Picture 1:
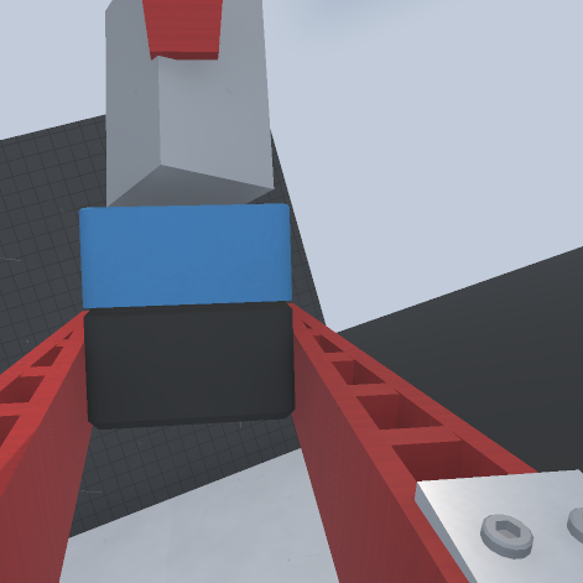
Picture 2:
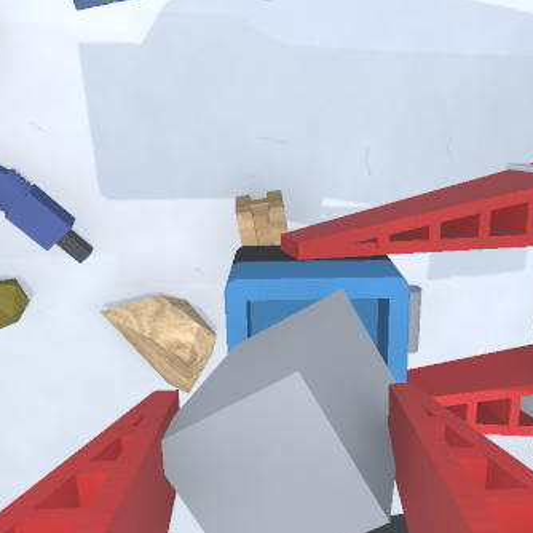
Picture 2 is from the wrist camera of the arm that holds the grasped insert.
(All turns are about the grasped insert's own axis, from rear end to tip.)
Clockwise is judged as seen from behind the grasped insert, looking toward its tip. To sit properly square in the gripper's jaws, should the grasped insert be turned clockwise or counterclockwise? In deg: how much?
clockwise, 30°

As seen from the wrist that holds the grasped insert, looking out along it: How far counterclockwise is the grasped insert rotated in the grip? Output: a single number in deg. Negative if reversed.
30

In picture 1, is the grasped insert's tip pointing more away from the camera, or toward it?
toward

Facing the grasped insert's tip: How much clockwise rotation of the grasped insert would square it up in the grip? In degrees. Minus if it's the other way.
-30

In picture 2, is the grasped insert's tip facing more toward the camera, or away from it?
away
